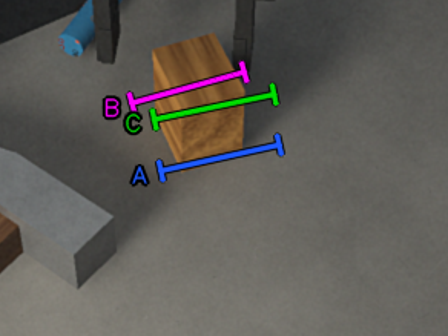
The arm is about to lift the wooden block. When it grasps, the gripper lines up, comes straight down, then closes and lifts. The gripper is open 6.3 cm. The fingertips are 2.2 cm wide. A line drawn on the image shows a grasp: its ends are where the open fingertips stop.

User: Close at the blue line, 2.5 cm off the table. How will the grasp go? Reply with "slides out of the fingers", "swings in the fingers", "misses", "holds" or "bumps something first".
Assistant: misses
